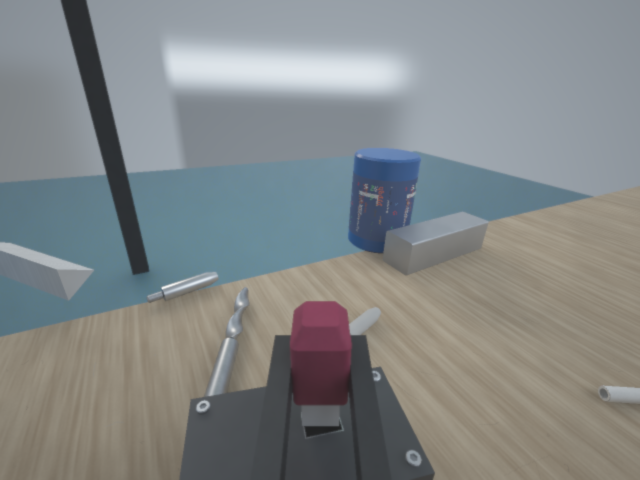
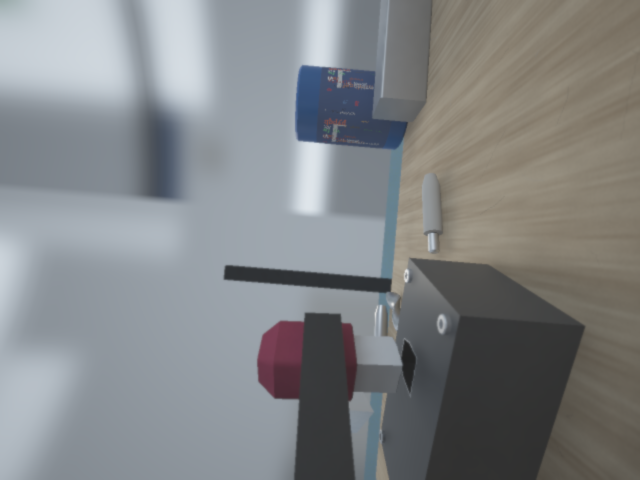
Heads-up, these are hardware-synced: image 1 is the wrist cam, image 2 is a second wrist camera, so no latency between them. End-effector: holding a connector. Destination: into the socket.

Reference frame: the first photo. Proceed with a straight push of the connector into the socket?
Not yet. Twist the connector 13 degrees anticlockwise, as seen from its rear end. Then push it straight in.

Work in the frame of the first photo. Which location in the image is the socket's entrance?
(319, 415)

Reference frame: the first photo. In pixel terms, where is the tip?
(320, 407)

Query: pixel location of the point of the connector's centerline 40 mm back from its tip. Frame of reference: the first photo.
(320, 331)

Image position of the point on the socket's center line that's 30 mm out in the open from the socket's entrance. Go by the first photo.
(322, 360)

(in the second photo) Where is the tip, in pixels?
(395, 362)

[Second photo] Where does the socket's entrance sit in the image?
(407, 363)

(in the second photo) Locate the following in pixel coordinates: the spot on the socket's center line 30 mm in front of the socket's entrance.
(323, 356)

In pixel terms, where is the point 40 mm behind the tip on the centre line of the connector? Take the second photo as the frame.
(282, 358)

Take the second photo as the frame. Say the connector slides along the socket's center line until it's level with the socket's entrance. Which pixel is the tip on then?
(407, 363)

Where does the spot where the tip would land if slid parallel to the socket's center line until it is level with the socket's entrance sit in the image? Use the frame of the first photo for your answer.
(320, 415)

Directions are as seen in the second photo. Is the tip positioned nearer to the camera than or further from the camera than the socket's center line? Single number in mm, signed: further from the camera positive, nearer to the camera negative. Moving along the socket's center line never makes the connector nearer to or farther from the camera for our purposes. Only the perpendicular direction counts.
-0.1

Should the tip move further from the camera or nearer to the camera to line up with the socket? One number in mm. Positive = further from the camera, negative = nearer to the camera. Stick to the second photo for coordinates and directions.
0.1
